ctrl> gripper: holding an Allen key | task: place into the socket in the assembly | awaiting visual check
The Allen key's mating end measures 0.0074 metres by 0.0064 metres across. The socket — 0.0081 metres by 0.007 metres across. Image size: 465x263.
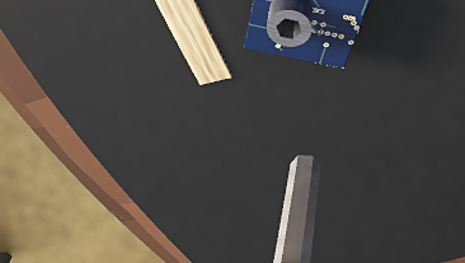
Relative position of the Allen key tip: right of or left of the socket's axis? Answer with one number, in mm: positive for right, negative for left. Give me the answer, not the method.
7

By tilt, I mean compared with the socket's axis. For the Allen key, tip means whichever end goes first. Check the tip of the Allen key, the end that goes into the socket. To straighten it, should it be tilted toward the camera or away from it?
Toward the camera

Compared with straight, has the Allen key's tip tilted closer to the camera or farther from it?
Farther from the camera.

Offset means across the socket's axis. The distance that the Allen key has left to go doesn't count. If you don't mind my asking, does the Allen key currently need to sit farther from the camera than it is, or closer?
closer

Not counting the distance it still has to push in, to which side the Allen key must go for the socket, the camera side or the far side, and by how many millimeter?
To the camera side, 9 mm.

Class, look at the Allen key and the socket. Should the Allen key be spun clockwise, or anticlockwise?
clockwise

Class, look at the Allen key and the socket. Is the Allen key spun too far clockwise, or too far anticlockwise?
anticlockwise
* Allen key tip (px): [305, 163]
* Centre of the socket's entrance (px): [289, 29]
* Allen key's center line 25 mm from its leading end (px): [294, 247]
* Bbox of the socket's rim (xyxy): [276, 18, 301, 38]
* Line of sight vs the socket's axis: 36.3°
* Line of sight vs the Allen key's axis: 46.9°
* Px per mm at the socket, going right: 3.3
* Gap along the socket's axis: 42 mm
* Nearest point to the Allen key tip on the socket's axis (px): [277, 136]
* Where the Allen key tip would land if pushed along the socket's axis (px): [310, 54]
